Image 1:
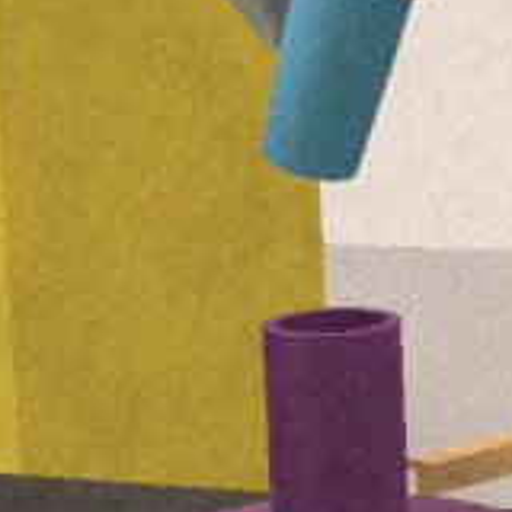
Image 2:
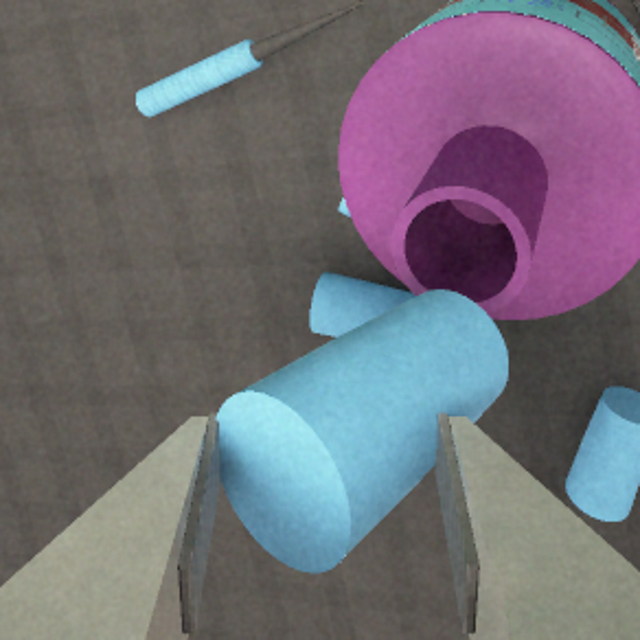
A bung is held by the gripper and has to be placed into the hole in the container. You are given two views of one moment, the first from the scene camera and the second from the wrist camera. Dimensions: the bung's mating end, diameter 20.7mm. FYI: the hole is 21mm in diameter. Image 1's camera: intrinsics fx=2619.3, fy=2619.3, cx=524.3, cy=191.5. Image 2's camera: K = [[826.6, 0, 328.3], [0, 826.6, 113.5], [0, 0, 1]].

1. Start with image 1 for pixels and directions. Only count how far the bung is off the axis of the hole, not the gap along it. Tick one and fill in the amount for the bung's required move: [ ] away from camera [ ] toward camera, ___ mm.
Toward camera, 3.8 mm
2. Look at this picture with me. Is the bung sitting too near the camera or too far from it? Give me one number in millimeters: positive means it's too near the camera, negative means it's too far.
-3.8 mm
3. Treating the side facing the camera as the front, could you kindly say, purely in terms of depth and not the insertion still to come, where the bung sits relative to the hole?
Behind it
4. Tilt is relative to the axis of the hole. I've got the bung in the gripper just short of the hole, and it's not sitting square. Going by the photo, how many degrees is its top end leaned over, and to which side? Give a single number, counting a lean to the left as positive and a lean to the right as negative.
-16°
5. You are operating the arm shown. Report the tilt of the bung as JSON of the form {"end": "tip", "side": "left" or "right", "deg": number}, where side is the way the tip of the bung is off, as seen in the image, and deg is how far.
{"end": "tip", "side": "left", "deg": 16}
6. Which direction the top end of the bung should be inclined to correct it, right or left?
It should be inclined to the left.
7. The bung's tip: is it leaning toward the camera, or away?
away
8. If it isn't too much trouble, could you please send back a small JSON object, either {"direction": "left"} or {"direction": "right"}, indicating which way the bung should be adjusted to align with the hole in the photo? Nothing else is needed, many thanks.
{"direction": "right"}
